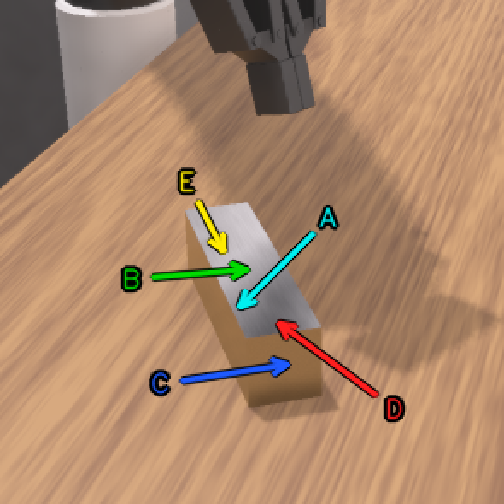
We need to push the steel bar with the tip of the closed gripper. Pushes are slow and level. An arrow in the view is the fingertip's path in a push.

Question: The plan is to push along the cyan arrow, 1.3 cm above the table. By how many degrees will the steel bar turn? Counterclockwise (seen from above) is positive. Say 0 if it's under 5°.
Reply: 31
